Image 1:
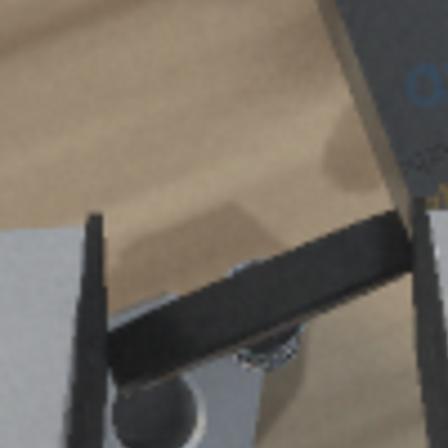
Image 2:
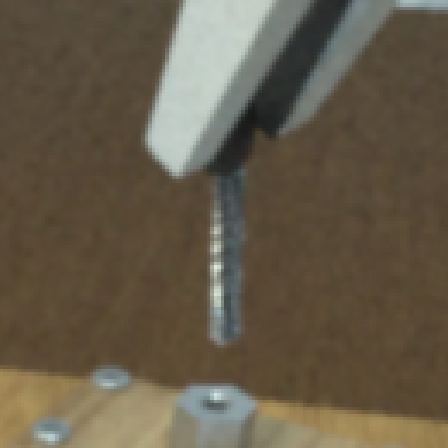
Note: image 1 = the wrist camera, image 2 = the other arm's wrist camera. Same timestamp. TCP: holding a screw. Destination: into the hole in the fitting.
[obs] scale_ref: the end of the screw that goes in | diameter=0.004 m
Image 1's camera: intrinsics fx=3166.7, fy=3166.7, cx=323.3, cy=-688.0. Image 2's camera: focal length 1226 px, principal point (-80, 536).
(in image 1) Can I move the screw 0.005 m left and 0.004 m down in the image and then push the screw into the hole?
No. Swing the screw's rear end 5 deg right and 3 deg down in the image, pivoting on its tip. Then make that move, and guide it straight in.
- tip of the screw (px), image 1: (261, 329)
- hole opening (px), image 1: (155, 414)
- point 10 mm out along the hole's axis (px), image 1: (168, 423)
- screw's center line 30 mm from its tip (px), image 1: (260, 301)
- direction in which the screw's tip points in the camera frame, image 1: [-0.02, 0.34, 0.94]
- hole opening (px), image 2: (216, 402)
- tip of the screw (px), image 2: (224, 337)
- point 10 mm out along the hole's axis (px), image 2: (225, 338)
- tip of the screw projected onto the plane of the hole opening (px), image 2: (218, 382)
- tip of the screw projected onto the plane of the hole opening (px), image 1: (248, 327)
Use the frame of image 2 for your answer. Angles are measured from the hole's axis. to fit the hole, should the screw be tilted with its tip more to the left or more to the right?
left
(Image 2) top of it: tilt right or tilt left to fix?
right
